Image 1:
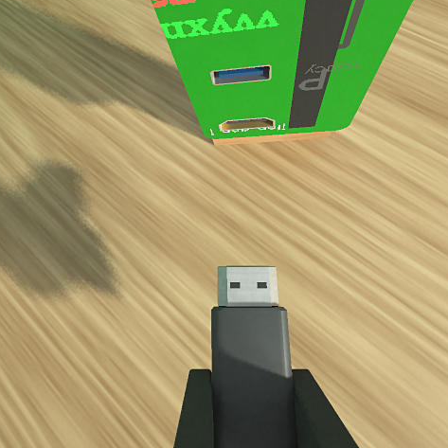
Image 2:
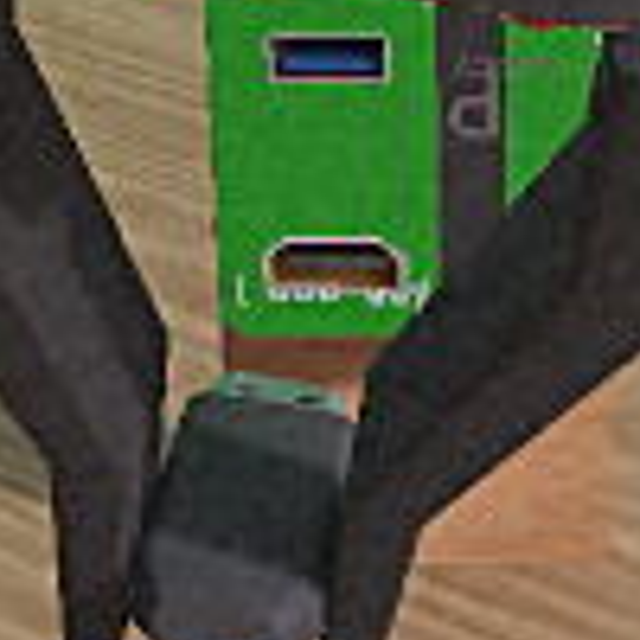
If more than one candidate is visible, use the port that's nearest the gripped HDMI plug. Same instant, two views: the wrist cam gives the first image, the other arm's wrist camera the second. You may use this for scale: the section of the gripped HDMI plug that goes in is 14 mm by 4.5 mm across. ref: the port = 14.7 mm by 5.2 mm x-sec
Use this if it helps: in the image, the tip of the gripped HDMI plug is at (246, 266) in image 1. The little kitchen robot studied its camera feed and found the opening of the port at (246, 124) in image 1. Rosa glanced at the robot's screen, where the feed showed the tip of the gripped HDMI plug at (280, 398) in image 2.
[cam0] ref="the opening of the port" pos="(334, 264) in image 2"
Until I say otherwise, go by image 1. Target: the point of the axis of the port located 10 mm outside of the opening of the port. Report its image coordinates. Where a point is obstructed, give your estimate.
(248, 157)
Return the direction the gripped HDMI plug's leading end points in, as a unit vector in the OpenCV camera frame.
[0.00, -0.94, 0.35]
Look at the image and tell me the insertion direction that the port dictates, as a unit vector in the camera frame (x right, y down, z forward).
[0.00, -0.94, 0.35]
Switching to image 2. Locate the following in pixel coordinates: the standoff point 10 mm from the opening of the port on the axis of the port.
(325, 297)
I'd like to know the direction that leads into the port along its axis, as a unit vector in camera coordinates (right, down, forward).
[0.05, -0.43, 0.90]
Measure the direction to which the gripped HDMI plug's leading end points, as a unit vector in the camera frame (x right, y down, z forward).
[0.05, -0.44, 0.90]
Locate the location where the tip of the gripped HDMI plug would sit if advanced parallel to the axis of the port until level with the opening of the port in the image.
(319, 260)
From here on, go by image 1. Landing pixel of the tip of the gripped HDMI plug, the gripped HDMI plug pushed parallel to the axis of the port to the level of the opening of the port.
(240, 123)
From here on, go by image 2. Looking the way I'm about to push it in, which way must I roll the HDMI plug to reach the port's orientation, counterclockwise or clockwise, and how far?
Counterclockwise, 10°.
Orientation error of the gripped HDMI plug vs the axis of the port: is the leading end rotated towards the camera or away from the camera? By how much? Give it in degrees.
0°
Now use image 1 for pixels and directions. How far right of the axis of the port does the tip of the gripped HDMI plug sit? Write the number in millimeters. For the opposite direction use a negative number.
-2
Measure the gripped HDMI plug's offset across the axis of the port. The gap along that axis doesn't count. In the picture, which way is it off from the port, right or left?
left
